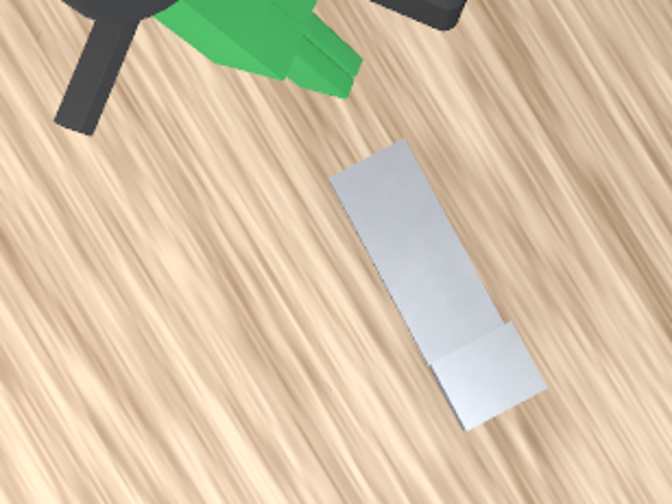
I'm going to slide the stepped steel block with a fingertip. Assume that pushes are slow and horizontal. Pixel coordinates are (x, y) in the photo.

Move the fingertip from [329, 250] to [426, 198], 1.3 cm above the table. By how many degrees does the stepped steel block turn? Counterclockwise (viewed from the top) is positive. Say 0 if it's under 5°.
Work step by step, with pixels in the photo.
In the photo, it goes mostly right.
The center of mass is at [451, 316].
The push's line passes above the center of mass.
Pushing right, above the center of mass, turns it clockwise.
Answer: -31
